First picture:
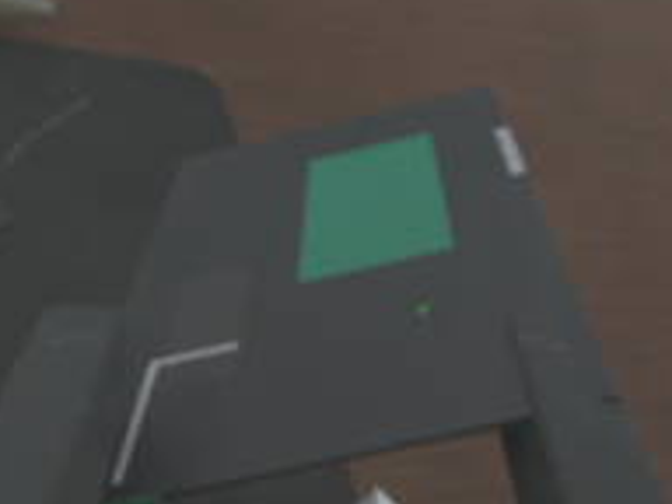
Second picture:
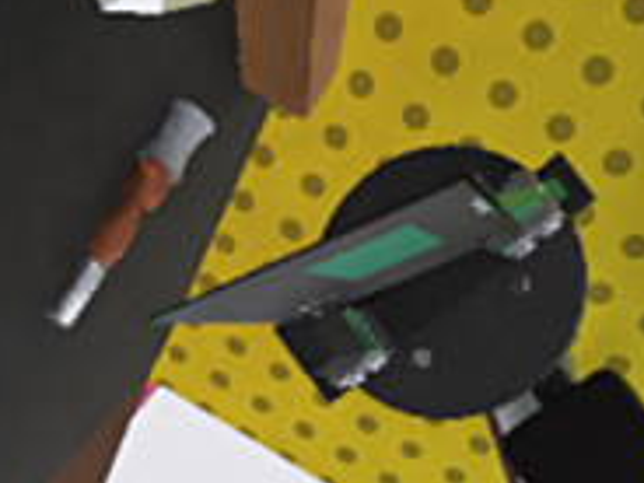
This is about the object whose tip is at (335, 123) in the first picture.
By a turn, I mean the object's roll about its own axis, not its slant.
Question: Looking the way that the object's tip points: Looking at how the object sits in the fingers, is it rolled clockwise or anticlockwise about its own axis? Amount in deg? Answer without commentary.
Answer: Anticlockwise, 15.7°
